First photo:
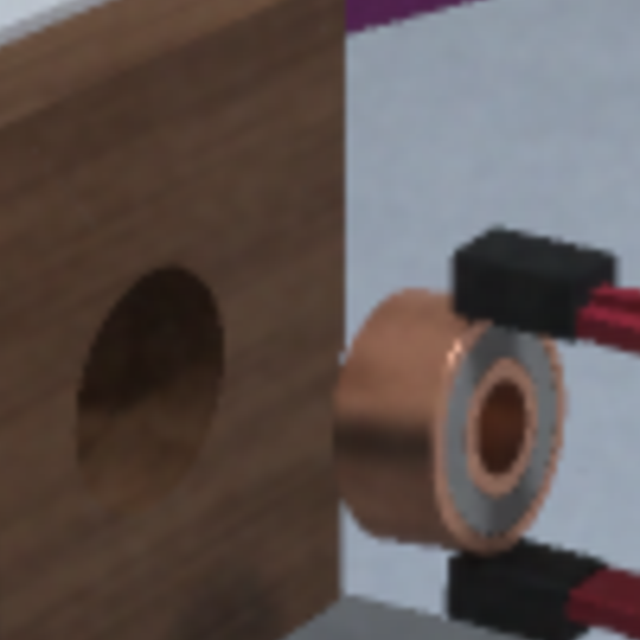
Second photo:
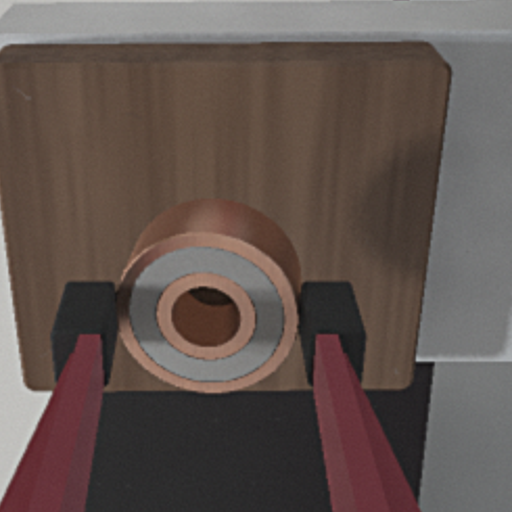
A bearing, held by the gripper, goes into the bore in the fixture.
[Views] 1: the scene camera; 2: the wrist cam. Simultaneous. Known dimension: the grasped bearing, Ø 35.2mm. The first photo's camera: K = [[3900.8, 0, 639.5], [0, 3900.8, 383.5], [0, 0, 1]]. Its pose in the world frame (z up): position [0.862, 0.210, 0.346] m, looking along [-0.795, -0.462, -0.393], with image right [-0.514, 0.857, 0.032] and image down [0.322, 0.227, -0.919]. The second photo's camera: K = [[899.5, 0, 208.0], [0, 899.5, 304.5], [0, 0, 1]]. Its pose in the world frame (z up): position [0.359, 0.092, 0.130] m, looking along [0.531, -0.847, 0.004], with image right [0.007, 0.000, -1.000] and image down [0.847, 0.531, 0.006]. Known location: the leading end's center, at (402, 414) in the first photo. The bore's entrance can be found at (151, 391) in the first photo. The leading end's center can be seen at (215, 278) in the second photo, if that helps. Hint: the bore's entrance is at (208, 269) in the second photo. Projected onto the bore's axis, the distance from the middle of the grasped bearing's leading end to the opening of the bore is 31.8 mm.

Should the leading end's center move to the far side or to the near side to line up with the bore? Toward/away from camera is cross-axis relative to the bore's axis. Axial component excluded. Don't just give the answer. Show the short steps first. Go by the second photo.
The second photo: leading end at (215, 278), bore at (208, 269)
The first photo: leading end at (402, 414), bore at (151, 391)
Let g be the gap along the axis, d the offset away from the second photo's camera, and s the offset to the right in the second photo
s ≈ 1.4 mm
In the second photo it looks 1.7 mm out along the axis: 0.46 g + 0.89 d - 0.01 s = 1.7
In the first photo it looks 34.2 mm out along the axis: 0.84 g - 0.47 d + 0.25 s = 34.2
Solving: g = 32.1 mm, d = -14.7 mm
Answer: far side

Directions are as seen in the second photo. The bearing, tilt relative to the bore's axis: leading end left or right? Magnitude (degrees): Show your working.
Leading end at (215, 278)
10 mm back along its center line: (209, 302)
If it were straight, that would be at (215, 302)
The difference has a component of 6.1 px left
At about 5.13 px/mm, that's 6.1 / 5.13 = 1.2 mm
Its rear end leans asin(1.2 / 10) = 7° that way, so its leading end points right
Answer: 7° right
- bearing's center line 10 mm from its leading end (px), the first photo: (464, 422)
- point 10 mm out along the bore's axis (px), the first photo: (211, 406)
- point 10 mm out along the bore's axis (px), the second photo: (208, 289)
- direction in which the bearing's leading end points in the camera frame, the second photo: [0.12, -0.49, 0.86]
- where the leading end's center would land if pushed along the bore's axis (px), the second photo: (214, 214)
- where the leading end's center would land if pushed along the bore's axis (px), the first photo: (212, 365)

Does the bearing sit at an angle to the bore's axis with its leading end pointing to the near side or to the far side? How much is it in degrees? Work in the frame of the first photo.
3° to the far side

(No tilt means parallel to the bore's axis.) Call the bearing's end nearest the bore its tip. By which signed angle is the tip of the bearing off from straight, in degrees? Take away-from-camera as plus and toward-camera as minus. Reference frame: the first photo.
+3°

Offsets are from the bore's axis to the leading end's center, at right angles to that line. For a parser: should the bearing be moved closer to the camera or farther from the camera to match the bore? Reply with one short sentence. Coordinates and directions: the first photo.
It should be moved closer to the camera.

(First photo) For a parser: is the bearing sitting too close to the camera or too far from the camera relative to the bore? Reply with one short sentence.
It is too far from the camera.
